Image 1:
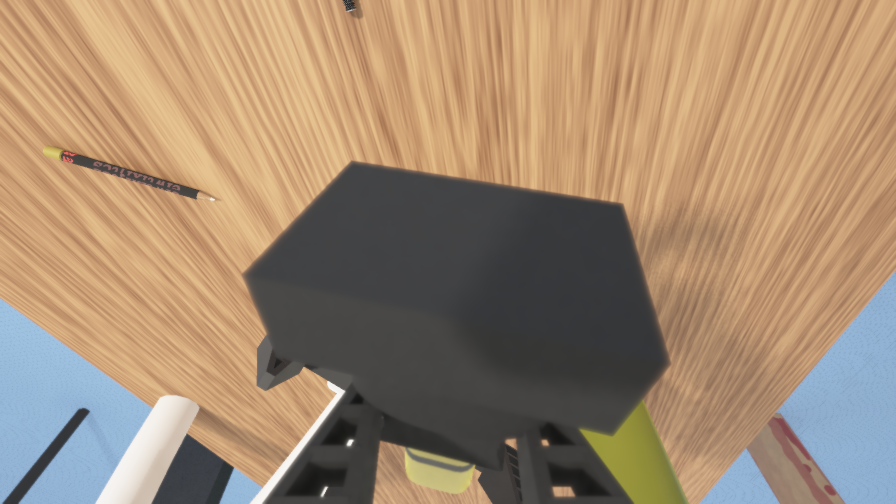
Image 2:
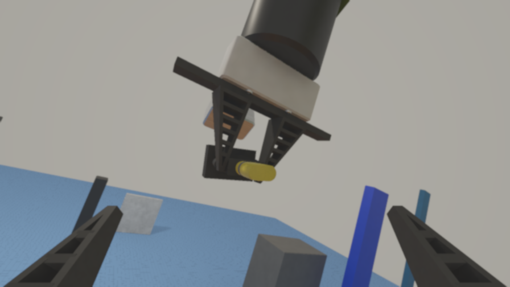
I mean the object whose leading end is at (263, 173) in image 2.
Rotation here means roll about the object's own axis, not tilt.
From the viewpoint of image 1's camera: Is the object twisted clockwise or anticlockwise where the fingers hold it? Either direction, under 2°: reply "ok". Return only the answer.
Clockwise
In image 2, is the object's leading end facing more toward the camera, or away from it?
Toward
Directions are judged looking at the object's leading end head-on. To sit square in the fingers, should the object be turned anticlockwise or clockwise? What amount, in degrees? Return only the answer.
12.2° clockwise
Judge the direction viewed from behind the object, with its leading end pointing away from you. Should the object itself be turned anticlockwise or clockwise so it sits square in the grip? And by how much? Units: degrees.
12.2° anticlockwise
